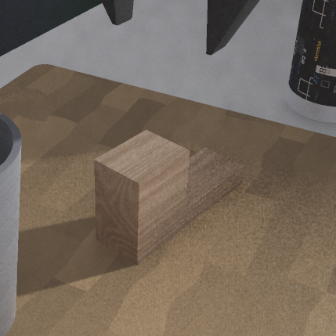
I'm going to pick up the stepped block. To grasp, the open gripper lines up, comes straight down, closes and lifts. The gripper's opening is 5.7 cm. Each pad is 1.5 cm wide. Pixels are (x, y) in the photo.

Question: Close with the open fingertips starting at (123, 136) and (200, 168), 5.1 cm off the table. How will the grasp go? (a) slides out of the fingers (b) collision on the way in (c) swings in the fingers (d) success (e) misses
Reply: d
